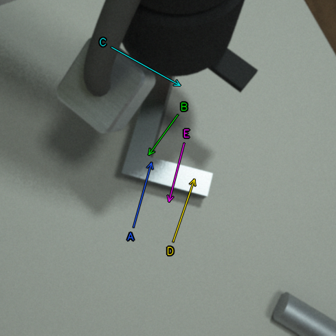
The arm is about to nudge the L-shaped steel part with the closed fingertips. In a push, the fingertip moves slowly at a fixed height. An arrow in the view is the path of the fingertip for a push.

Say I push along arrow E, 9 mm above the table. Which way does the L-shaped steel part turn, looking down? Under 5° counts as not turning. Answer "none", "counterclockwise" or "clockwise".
clockwise
